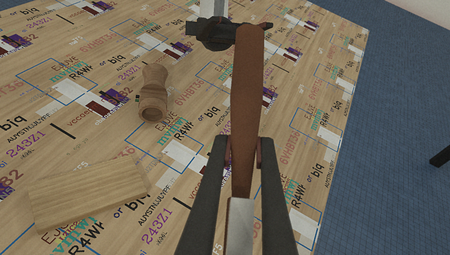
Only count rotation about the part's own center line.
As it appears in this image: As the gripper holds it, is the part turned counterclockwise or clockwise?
Clockwise

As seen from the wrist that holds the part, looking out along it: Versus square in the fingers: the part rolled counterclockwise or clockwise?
Clockwise
